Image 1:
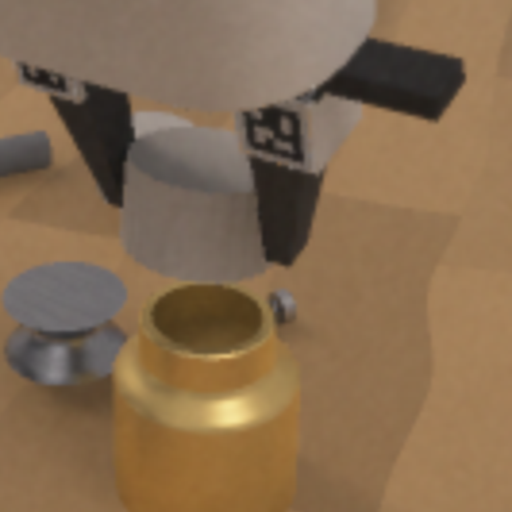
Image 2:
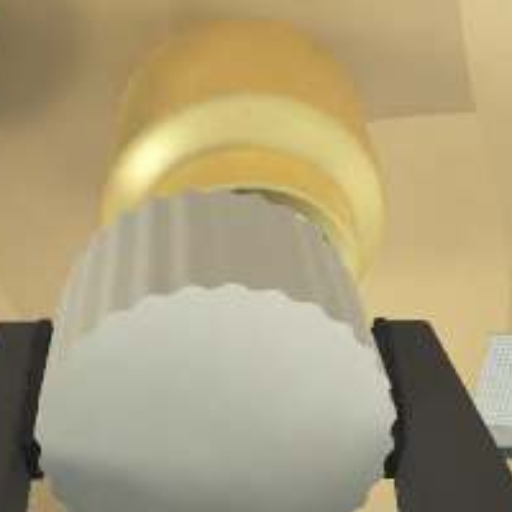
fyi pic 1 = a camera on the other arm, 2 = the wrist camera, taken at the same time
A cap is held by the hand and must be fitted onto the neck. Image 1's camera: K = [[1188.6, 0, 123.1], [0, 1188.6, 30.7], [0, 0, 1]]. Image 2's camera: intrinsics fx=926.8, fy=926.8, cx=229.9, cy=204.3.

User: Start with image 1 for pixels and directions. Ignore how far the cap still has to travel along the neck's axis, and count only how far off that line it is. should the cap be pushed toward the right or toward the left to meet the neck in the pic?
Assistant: toward the right

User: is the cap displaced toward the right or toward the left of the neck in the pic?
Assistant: toward the left

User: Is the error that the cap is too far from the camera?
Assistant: Yes

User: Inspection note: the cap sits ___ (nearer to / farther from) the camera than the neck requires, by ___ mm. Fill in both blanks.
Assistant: Farther from, 6 mm

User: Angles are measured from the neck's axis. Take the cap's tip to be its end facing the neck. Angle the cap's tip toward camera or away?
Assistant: away

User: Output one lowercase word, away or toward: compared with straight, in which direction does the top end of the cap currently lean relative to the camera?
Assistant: away

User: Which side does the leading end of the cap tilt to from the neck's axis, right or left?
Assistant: left

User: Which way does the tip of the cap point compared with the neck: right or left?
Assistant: Left

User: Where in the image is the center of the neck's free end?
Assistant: [207, 315]

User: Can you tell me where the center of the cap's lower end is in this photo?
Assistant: [198, 243]

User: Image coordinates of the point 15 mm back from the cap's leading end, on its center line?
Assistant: [205, 182]

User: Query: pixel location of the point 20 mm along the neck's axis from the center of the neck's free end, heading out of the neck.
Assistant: [208, 236]

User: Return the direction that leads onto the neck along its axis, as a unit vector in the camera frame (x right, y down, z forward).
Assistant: [0.01, 0.93, 0.36]

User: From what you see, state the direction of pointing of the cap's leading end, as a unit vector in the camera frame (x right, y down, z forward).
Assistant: [-0.07, 0.95, 0.31]

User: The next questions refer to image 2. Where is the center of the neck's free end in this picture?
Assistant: [247, 282]

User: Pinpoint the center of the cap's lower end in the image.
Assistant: [209, 324]

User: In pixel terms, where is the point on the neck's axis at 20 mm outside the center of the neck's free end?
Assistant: [253, 383]

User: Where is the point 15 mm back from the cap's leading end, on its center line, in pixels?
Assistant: [214, 403]

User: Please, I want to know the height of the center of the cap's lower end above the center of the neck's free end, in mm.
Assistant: 14

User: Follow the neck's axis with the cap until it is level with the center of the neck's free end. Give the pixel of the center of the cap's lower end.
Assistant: [209, 255]

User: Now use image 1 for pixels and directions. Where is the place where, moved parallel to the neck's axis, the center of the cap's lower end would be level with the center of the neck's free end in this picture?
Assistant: [198, 298]

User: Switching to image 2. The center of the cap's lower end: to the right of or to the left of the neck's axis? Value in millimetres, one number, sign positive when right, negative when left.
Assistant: -5

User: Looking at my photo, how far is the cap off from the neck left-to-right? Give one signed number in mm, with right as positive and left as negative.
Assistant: -5 mm
